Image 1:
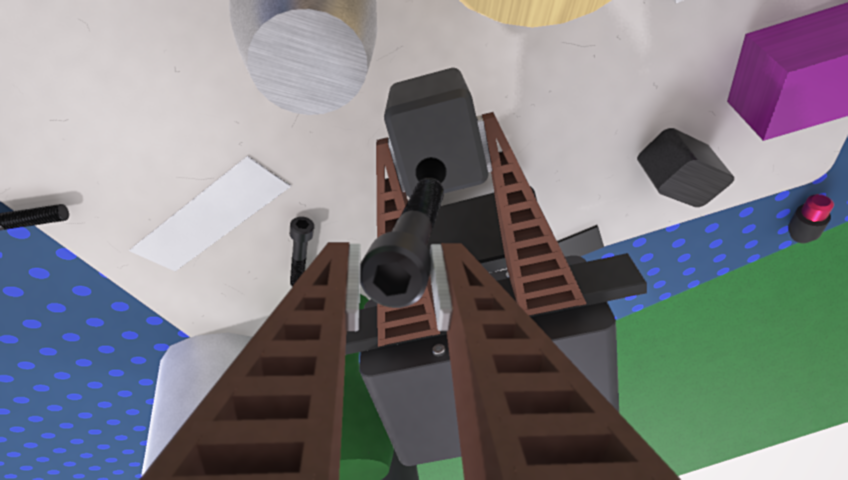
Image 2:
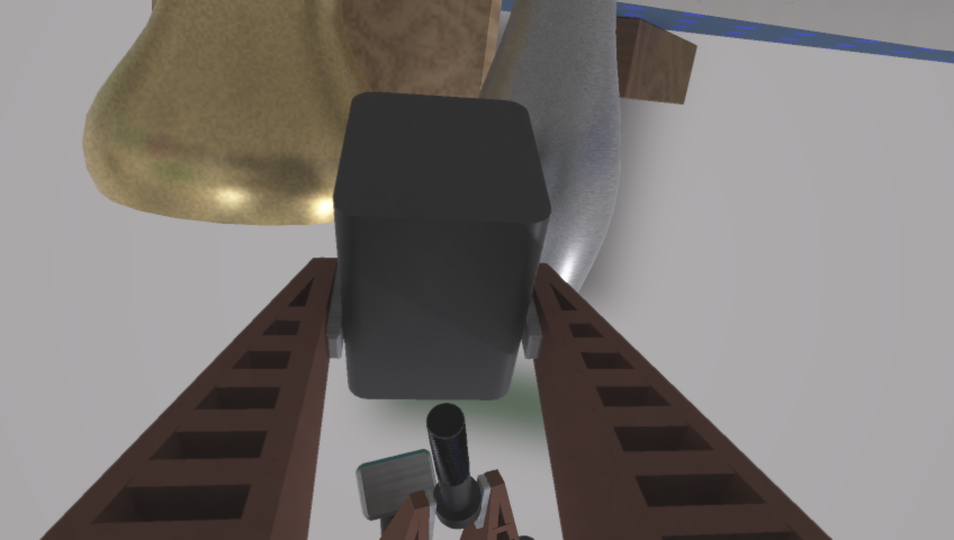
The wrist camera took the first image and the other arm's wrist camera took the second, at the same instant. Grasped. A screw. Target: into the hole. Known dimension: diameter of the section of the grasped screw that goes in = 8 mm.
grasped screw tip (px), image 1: (429, 191)
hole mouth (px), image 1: (431, 172)
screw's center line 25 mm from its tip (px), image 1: (414, 226)
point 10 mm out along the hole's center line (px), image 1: (431, 184)
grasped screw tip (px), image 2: (445, 419)
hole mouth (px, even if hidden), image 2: (451, 364)
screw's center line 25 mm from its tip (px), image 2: (452, 468)
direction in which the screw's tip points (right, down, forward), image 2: [-0.03, -0.64, -0.77]
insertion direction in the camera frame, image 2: [0.10, -0.72, -0.68]
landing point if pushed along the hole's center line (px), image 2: (452, 354)
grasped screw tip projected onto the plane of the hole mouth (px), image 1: (427, 165)
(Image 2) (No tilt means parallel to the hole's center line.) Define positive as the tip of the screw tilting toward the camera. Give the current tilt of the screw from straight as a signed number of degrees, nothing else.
7
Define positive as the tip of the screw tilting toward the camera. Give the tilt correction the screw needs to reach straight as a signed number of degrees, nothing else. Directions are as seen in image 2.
-7
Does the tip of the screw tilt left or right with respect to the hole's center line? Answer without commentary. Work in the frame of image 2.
left
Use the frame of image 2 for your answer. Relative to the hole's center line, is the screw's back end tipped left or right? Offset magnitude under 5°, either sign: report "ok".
right
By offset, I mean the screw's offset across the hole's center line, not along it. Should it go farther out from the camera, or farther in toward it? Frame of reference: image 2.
Farther in toward the camera, 2 mm.
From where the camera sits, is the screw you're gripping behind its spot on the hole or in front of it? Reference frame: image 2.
Behind
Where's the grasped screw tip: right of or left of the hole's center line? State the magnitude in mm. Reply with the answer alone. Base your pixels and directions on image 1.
1 mm left
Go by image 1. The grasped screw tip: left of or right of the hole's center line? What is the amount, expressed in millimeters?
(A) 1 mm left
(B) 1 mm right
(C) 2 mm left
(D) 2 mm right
A
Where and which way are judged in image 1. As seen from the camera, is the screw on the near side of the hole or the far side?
near
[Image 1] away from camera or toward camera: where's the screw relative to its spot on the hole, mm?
toward camera, 2 mm
